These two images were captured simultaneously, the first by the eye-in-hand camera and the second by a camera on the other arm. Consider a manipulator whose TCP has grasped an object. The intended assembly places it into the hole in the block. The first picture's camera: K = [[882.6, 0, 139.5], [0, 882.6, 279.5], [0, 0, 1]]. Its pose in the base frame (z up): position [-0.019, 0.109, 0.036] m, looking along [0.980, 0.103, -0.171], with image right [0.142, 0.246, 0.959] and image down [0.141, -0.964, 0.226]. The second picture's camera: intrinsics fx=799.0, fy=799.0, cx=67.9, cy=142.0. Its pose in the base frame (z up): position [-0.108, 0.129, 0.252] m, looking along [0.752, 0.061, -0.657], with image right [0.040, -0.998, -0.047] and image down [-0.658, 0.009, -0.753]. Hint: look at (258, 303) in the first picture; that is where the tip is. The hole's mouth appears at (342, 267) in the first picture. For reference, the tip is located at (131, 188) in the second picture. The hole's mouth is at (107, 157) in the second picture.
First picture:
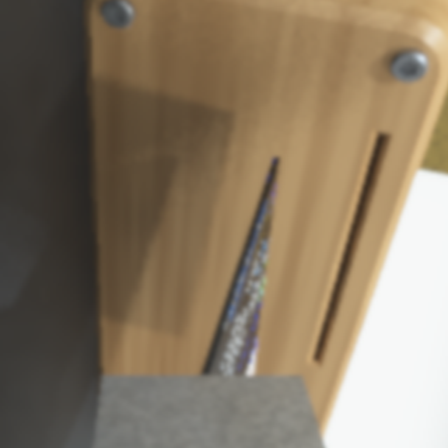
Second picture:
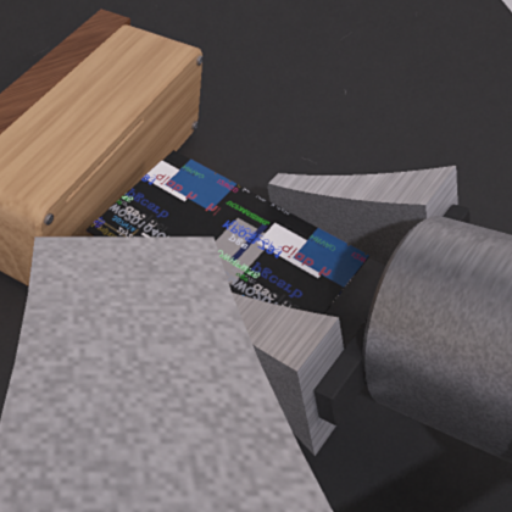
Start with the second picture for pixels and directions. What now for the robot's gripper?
Swing the object's back end 6° toward the top of the picture and 5° to the far side, pivoting on its tip. Turn it 3° clockwise, as seen from its back end. Shift the object 7.4 mm toward the top of the picture and 8.6 mm to the near side. Then push it straight in.
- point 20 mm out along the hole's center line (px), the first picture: (323, 367)
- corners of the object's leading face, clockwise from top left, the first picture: (272, 164), (279, 165), (248, 411), (242, 410)
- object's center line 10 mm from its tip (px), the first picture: (245, 349)
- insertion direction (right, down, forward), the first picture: [0.28, -0.74, 0.61]
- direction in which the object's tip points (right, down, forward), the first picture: [0.29, -0.64, 0.71]
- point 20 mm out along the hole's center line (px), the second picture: (151, 176)
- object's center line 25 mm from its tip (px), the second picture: (183, 219)
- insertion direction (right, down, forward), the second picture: [-0.82, -0.35, 0.46]
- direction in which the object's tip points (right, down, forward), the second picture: [-0.73, -0.43, 0.53]
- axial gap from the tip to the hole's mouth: 11.0 mm
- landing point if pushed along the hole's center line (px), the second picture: (107, 178)
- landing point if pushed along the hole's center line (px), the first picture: (272, 252)
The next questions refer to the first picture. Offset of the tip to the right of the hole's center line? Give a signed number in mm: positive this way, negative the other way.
-11.3
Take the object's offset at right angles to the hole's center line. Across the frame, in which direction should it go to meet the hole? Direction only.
right
